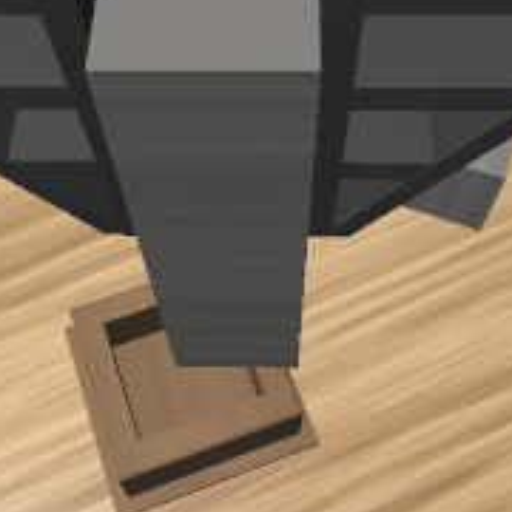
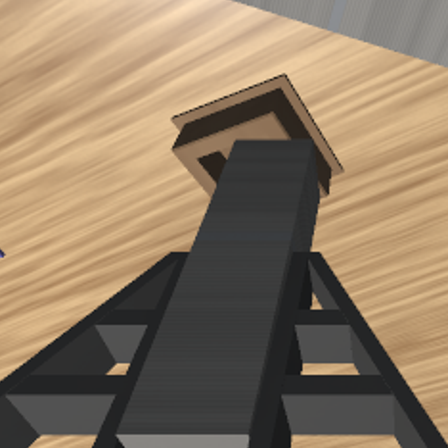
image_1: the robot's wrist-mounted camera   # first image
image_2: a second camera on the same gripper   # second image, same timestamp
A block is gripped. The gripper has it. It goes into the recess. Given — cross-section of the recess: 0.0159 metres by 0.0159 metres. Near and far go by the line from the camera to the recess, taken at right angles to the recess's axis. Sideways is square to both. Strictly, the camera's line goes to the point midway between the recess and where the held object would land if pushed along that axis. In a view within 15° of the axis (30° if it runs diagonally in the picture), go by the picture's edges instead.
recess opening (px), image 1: (182, 358)
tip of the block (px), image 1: (238, 310)
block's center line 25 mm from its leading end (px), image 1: (228, 207)
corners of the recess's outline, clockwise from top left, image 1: (102, 323), (221, 283), (265, 394), (139, 441)
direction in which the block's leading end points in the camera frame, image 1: [0.02, 0.49, 0.87]
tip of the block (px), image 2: (279, 169)
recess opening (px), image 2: (252, 175)
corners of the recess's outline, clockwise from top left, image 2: (196, 158), (266, 133), (305, 190), (239, 212)
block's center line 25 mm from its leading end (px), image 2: (251, 271)
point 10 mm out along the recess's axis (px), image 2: (241, 209)
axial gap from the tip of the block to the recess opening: 4.1 mm
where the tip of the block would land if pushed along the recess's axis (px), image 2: (282, 156)
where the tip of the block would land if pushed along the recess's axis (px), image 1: (239, 323)
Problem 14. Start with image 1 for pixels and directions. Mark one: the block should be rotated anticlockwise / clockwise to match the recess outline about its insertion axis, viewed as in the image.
anticlockwise
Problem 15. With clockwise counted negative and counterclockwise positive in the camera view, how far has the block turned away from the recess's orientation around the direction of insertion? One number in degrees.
-22°
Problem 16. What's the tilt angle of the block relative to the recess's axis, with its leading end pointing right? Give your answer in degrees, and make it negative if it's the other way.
1
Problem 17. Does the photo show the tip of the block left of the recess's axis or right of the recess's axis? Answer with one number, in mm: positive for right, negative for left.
7.5
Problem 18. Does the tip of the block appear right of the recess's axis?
yes
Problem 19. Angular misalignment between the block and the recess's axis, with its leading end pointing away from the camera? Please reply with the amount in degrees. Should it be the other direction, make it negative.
0
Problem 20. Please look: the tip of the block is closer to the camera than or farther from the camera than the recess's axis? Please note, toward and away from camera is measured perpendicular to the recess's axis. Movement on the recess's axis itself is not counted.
farther
